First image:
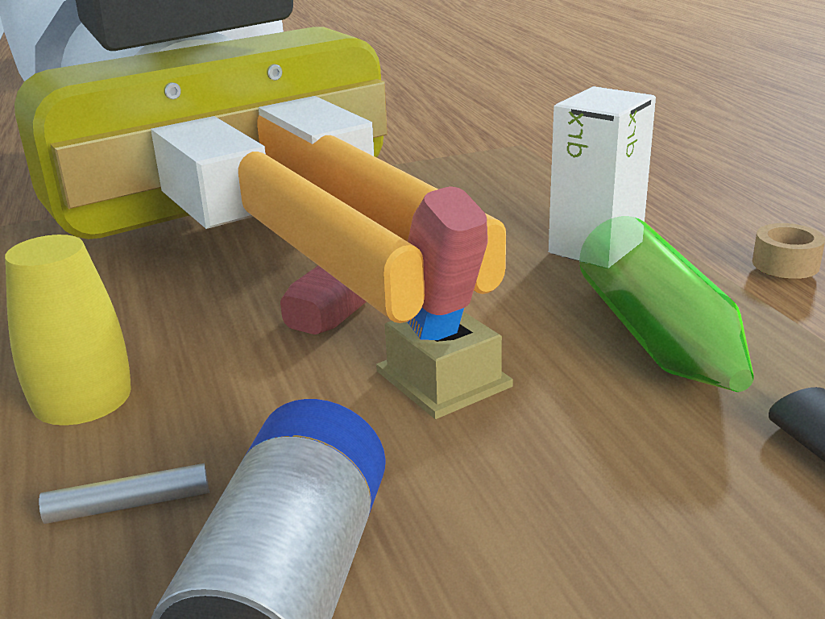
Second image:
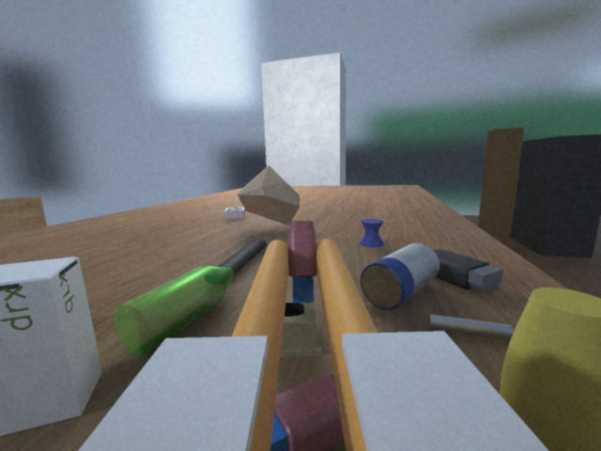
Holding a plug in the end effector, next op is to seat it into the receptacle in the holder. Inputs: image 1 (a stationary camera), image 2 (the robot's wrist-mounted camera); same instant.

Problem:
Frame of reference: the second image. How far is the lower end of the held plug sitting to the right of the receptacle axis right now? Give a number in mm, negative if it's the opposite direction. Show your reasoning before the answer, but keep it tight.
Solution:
Lower end at (303, 301), receptacle at (293, 309)
Gap along the axis ≈ 3.4 mm
Pushed straight in, it lands at (303, 308)
Its miss has a component of 10.0 px to the right
Scale that way ≈ 2.21 px/mm
Offset = 10.0 / 2.21 = 4.5 mm
Answer: 4.5
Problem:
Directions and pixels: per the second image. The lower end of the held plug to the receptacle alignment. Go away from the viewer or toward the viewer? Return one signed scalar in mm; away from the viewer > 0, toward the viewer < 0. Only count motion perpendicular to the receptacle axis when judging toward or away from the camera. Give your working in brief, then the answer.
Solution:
The second image: lower end at (303, 301), receptacle at (293, 309)
The first image: lower end at (426, 322), receptacle at (442, 328)
Let g be the gap along the axis, d the offset away from the second image's camera, and s the offset to the right in the second image
s ≈ 4.5 mm
In the second image it looks 3.1 mm out along the axis: 0.88 g + 0.48 d - 0.01 s = 3.1
In the first image it looks 1.6 mm out along the axis: 0.87 g - 0.4 d - 0.29 s = 1.6
Solving: g = 3.4 mm, d = 0.2 mm
Answer: -0.2
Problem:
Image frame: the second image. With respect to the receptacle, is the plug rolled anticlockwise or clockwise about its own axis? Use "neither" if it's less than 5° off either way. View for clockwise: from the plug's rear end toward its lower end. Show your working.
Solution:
Across its lower end, its midline runs from (293, 301) to (313, 301)
Matched to the receptacle, that would run from (293, 301) to (313, 301)
So it's rolled about 0°
Answer: neither
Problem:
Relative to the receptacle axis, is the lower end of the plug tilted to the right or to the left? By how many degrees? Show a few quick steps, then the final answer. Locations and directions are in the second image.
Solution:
Lower end at (303, 301)
30 mm back along its center line: (302, 235)
If it were straight, that would be at (301, 237)
The difference has a component of 1.1 px to the right
At about 2.24 px/mm, that's 1.1 / 2.24 = 0.5 mm
Its rear end leans asin(0.5 / 30) = 1° that way, so its lower end points to the left
Answer: 1° left
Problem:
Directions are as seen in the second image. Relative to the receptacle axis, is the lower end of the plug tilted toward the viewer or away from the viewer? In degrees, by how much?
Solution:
21° toward
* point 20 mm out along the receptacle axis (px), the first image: (440, 253)
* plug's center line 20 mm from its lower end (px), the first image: (442, 262)
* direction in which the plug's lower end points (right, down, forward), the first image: [-0.16, 0.68, 0.72]
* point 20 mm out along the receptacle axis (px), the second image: (292, 267)
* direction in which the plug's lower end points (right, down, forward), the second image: [0.02, 0.99, -0.15]
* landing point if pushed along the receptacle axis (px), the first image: (427, 334)
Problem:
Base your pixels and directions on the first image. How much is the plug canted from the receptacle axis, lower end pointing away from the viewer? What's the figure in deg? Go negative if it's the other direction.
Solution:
18
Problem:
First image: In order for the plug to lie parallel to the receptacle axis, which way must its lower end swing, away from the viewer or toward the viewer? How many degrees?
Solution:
18° toward
